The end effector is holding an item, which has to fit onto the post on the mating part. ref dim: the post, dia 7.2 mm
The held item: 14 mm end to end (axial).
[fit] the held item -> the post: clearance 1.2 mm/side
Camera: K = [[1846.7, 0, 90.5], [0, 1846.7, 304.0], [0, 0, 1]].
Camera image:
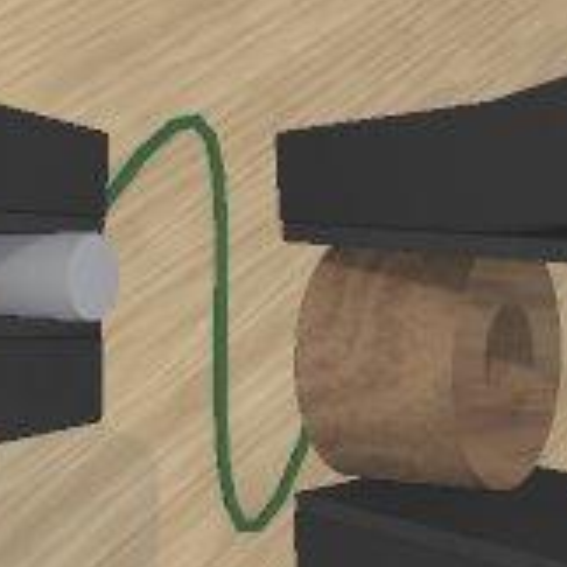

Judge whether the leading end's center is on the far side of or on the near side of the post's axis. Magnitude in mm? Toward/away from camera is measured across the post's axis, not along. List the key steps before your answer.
Leading end at (355, 353), post at (94, 277)
Gap along the axis ≈ 13.5 mm
Pushed straight on, it lands at (224, 347)
Its miss has a component of 133.0 px to the far side
Scale that way ≈ 6.6 px/mm
Offset = 133.0 / 6.6 = 20.2 mm
Answer: 20.2 mm to the far side
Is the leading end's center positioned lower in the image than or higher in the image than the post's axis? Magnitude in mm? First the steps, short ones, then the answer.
Leading end at (355, 353), post at (94, 277)
Gap along the axis ≈ 13.5 mm
Pushed straight on, it lands at (224, 347)
Its miss has a component of 65.0 px toward the bottom of the picture
Scale that way ≈ 11.55 px/mm
Offset = 65.0 / 11.55 = 5.6 mm
Answer: 5.6 mm lower
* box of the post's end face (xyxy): [67, 233, 119, 320]
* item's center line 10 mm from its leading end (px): (461, 358)
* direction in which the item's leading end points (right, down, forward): [-0.80, -0.03, 0.60]
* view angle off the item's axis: 61 degrees
